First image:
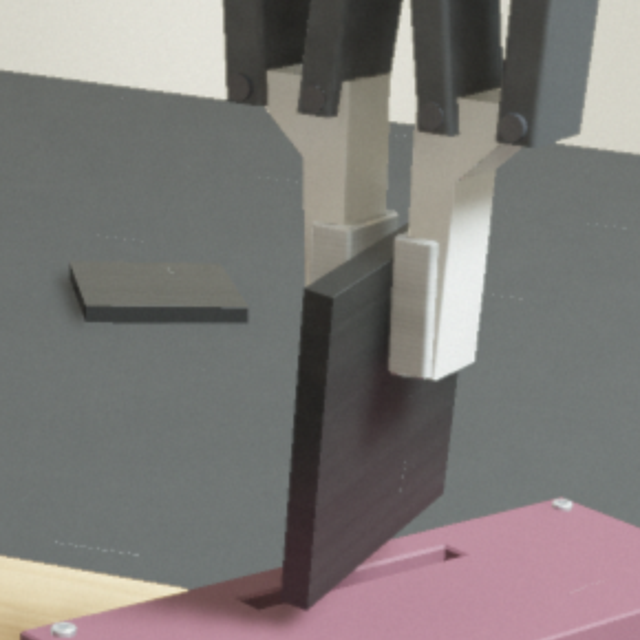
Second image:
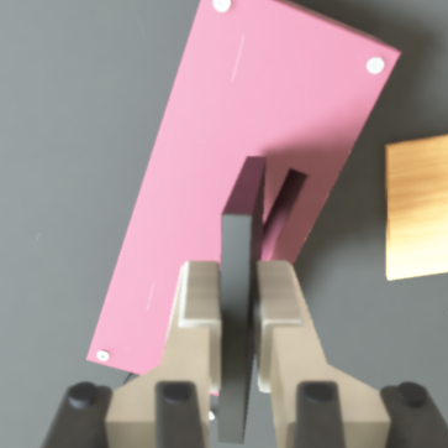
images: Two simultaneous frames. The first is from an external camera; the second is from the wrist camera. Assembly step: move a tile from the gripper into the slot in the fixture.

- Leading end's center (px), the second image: (253, 241)
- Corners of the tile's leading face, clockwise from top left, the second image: (246, 155), (266, 156), (259, 317), (241, 316)
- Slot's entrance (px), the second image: (265, 243)
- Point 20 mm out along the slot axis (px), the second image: (270, 274)
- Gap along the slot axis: 9.1 mm
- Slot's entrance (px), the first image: (356, 575)

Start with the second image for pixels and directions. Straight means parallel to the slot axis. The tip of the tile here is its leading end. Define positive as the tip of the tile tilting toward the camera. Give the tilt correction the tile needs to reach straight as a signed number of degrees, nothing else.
10

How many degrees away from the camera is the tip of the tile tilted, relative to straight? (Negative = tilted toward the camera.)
10°
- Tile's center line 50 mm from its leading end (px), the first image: (389, 310)
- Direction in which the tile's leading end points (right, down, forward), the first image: [-0.13, 0.83, 0.54]
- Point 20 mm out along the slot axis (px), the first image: (361, 479)

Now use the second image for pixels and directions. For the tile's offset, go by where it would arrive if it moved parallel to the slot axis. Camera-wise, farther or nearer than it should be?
Nearer

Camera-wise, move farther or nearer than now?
Farther
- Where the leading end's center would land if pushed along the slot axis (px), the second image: (251, 227)
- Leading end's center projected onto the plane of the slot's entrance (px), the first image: (363, 589)
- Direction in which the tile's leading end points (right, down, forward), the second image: [0.13, -0.36, 0.92]

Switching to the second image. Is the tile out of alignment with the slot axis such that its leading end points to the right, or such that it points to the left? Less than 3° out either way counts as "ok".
Right

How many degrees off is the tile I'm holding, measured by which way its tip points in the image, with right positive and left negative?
6°
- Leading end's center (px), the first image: (365, 545)
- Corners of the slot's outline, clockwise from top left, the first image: (238, 598), (445, 545), (465, 554), (258, 608)
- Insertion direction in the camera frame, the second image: [0.01, -0.51, 0.86]
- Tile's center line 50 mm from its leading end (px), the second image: (238, 311)

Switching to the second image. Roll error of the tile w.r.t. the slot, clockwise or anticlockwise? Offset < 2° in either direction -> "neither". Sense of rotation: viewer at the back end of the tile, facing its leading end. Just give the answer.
Anticlockwise

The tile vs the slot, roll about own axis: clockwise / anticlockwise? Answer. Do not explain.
Anticlockwise

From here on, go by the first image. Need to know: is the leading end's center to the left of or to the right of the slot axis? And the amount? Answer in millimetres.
Right, 1.5 mm
